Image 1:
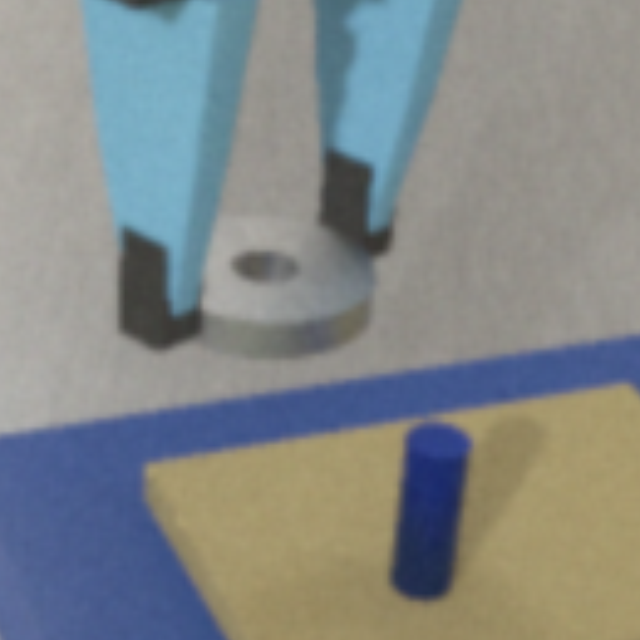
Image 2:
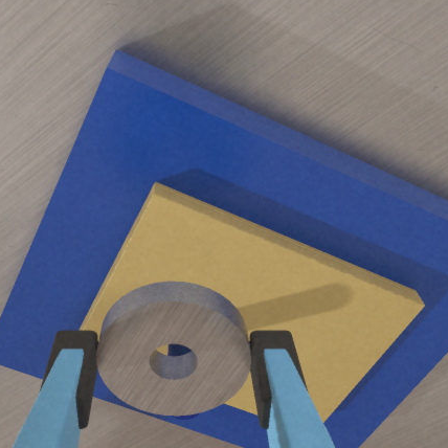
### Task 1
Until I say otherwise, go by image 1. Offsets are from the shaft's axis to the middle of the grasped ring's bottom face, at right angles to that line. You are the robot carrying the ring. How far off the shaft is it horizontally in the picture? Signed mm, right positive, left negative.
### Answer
-32.2 mm
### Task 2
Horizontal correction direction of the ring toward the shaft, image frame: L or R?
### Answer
R
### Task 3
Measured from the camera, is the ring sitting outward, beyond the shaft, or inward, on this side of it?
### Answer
Outward
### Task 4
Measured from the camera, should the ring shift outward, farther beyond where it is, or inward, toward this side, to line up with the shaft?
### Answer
Inward
